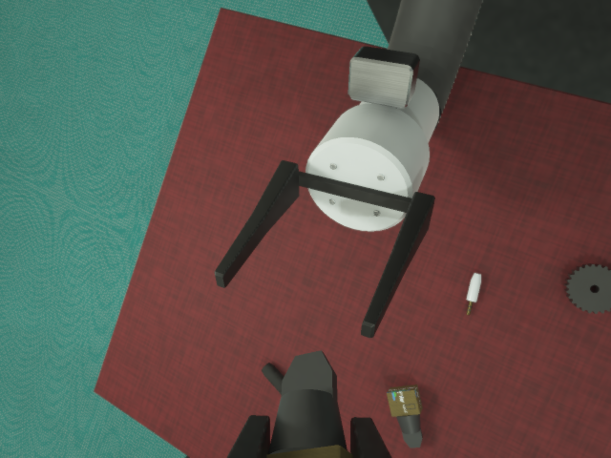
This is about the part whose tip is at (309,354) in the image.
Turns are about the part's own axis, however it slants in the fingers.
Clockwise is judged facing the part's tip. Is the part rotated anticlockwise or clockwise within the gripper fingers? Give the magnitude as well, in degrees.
26° clockwise

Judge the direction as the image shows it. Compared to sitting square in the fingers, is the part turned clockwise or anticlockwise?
anticlockwise
